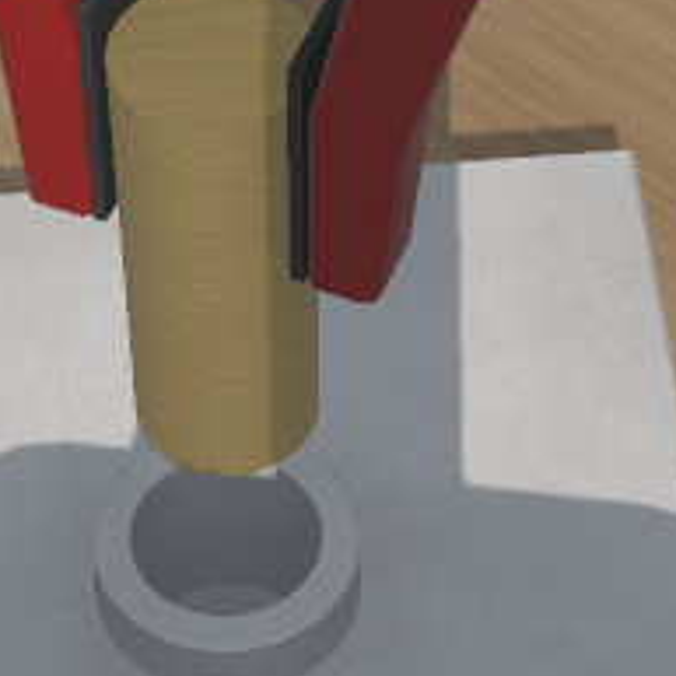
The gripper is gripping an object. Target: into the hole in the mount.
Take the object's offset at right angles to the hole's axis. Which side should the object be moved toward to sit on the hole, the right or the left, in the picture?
left
